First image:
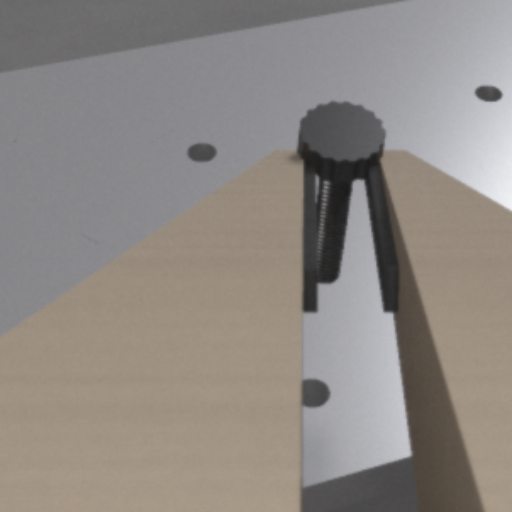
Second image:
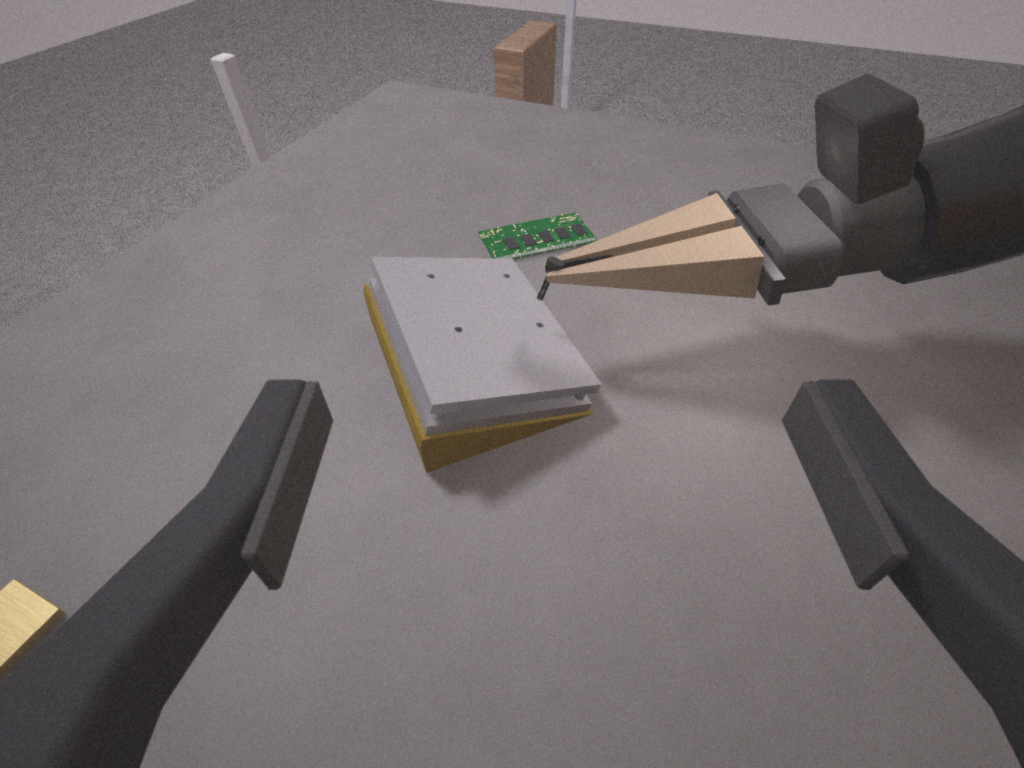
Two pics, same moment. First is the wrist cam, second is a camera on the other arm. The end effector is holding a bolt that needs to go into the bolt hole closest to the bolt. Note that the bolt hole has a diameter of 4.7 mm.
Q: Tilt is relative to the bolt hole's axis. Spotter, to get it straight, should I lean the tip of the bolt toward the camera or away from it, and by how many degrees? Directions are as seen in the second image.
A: Away from the camera, 4°

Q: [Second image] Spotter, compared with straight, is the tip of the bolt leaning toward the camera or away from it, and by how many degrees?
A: Toward the camera, 4°

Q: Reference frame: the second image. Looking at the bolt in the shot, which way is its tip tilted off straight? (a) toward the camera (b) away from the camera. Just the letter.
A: a

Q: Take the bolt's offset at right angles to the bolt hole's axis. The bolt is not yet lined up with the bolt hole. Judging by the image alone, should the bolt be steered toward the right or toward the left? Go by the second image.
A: Toward the right

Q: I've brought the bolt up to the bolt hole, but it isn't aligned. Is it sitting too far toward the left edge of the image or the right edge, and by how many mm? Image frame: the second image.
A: The left edge, 5.2 mm

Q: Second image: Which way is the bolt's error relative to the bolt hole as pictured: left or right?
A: Left

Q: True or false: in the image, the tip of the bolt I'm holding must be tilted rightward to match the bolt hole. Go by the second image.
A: True

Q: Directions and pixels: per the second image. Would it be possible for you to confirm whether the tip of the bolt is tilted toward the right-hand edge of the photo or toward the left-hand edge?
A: It is tilted toward the left-hand edge.

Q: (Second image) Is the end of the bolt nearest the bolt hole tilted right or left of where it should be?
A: left
